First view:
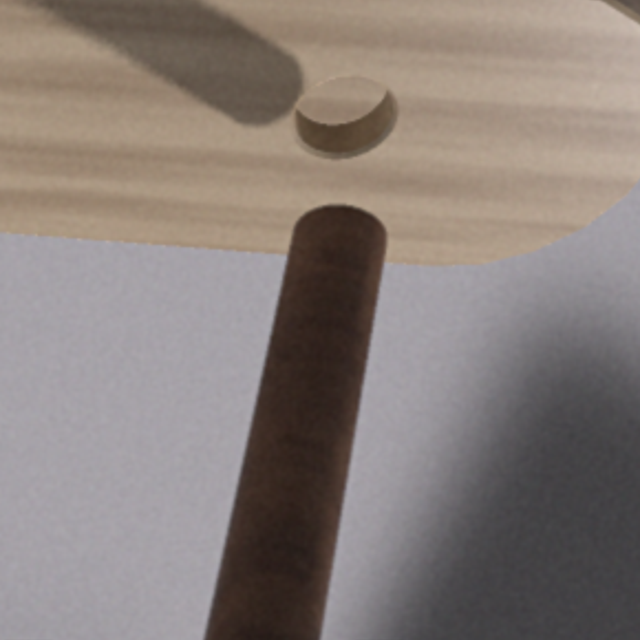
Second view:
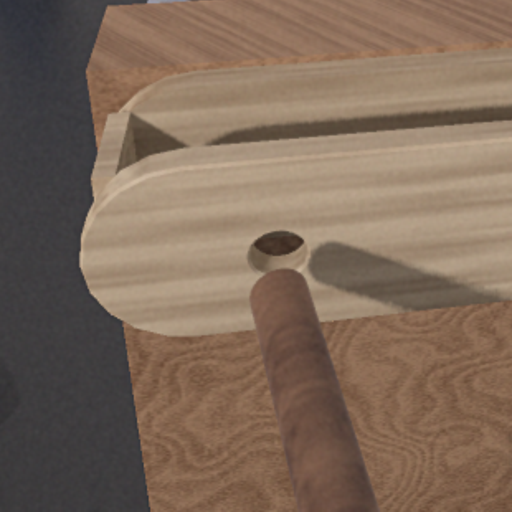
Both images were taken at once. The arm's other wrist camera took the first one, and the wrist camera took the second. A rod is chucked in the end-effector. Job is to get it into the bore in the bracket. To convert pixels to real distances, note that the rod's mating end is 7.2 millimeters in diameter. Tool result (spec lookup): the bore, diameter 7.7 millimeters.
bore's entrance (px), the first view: [343, 118]
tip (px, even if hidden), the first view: [341, 229]
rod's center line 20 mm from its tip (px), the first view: [302, 430]
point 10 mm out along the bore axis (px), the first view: [353, 201]
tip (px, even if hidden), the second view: [277, 288]
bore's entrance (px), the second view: [279, 255]
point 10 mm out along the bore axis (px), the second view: [278, 312]
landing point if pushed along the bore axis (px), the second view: [278, 235]
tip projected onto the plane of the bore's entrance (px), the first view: [332, 151]
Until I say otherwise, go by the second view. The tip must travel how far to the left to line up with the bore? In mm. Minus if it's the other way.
0
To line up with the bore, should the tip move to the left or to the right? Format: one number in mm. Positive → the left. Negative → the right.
0
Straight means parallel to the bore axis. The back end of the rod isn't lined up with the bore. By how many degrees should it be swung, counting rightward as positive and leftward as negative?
-10°
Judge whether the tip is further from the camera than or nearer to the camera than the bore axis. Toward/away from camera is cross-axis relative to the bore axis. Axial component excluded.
nearer
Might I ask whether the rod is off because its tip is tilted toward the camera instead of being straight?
No
